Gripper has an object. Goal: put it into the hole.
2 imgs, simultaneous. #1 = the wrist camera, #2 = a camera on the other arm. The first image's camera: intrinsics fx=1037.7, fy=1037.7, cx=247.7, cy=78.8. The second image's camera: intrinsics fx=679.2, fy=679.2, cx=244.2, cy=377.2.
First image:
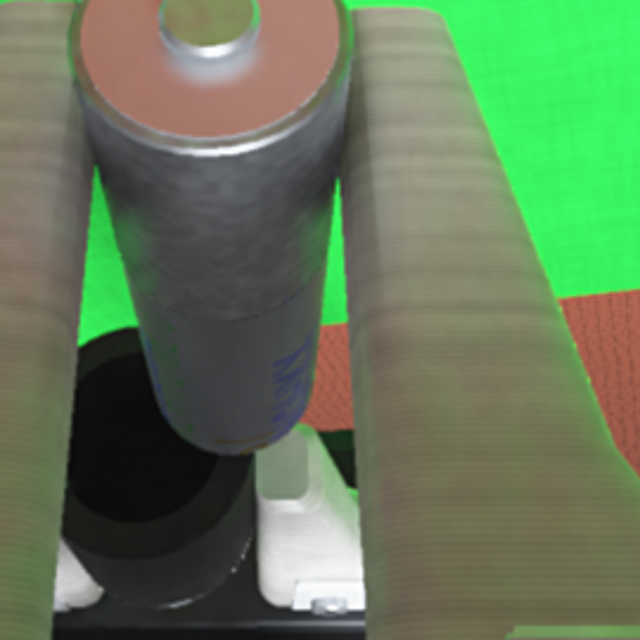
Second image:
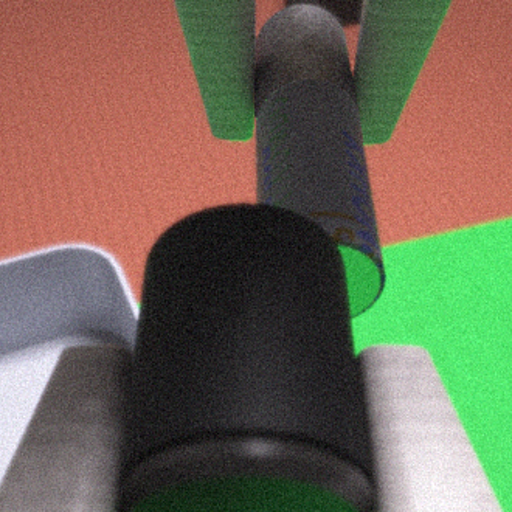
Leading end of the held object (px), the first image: [234, 373]
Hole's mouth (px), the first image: [138, 433]
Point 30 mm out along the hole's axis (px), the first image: [93, 297]
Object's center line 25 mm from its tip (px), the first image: [225, 249]
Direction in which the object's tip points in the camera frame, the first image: [0.01, 0.58, 0.82]
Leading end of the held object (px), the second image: [321, 287]
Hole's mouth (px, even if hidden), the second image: [244, 279]
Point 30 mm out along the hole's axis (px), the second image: [244, 111]
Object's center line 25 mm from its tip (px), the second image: [309, 149]
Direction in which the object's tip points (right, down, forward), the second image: [0.00, 0.81, -0.59]
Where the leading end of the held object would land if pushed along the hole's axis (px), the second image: [323, 307]
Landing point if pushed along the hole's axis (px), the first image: [235, 384]
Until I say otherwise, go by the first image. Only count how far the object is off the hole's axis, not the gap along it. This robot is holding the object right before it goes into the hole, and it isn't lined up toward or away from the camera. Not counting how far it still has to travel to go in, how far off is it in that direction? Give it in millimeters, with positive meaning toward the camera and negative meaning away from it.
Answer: -2 mm
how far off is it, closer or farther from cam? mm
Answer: farther, 2 mm
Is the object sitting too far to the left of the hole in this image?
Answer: No
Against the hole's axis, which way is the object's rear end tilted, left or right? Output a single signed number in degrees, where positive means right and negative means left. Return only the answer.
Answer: 0.0
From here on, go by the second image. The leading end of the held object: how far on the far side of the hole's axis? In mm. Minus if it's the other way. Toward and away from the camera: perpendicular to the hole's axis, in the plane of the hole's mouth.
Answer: 5
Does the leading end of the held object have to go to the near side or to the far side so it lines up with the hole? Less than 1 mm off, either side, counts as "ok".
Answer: Near side
